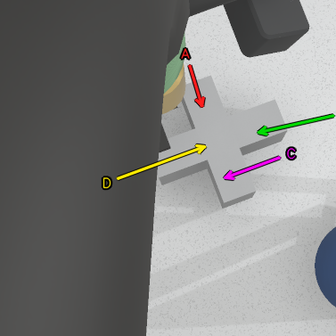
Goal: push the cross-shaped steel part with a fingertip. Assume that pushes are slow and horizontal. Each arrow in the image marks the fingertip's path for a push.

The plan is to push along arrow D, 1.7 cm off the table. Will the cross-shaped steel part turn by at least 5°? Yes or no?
No
